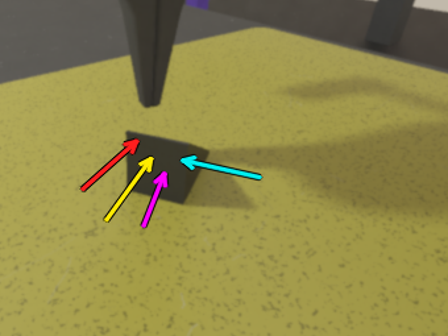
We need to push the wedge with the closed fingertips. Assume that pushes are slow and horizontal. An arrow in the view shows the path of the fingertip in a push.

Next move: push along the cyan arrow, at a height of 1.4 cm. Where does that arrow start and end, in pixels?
From (259, 177) to (183, 160)

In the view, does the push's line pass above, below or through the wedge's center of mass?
Through it

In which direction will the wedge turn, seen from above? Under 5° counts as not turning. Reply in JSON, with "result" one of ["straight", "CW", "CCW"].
{"result": "straight"}
